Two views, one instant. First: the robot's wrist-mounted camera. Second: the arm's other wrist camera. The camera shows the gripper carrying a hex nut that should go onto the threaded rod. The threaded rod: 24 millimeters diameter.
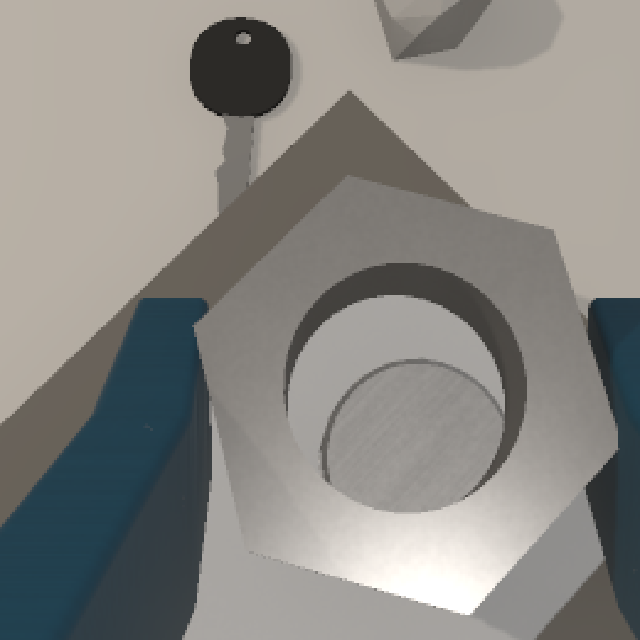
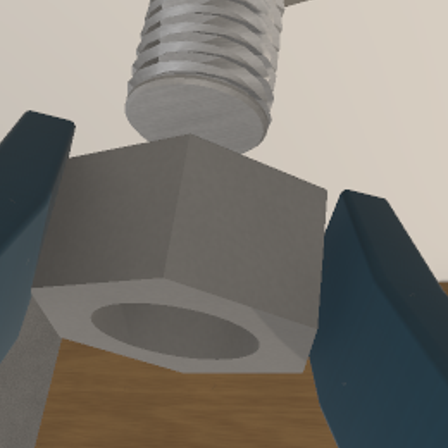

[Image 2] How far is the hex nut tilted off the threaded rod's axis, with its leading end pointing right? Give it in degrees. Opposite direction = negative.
0
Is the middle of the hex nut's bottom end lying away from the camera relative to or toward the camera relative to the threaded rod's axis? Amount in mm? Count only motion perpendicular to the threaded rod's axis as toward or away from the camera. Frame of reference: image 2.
Away, 5.2 mm
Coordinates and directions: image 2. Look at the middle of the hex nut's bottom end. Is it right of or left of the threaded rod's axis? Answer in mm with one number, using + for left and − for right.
-2.5
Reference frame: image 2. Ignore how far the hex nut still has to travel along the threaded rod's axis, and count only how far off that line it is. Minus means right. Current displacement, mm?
-2.5 mm
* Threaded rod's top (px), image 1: (419, 457)
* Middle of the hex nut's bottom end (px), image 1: (396, 405)
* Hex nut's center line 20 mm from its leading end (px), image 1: (404, 384)
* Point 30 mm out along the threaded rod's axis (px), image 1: (436, 436)
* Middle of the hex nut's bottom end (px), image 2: (196, 206)
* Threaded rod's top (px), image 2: (195, 124)
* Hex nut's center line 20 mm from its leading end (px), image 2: (175, 330)
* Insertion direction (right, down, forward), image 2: [0.16, -0.85, 0.50]
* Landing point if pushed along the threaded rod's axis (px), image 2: (207, 143)
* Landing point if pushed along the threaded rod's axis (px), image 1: (391, 415)
